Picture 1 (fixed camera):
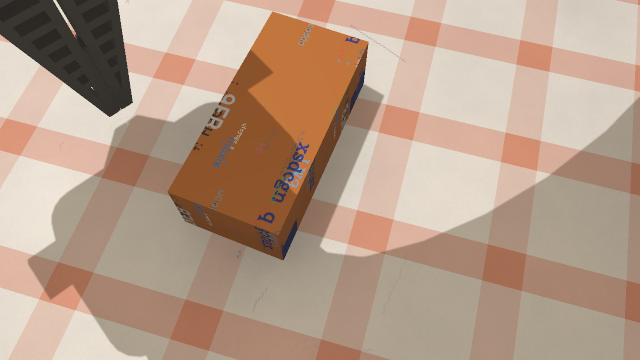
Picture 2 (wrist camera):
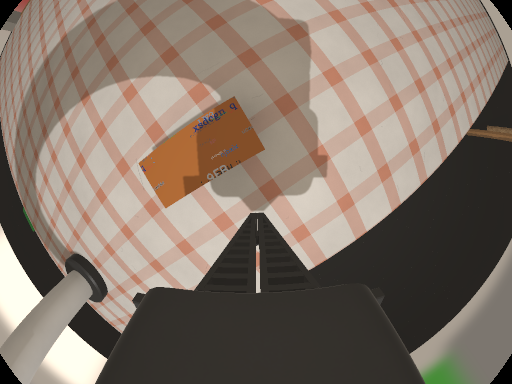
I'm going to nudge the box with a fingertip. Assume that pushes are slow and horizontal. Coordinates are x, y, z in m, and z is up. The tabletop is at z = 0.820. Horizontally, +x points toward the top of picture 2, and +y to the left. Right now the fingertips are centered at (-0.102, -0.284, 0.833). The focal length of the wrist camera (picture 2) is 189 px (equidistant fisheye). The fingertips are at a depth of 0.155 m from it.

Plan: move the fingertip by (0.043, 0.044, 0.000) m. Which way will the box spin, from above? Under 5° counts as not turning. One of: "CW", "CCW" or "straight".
CW

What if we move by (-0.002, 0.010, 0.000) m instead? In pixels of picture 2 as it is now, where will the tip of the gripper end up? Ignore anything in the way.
(245, 218)

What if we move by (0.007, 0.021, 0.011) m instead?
(230, 214)
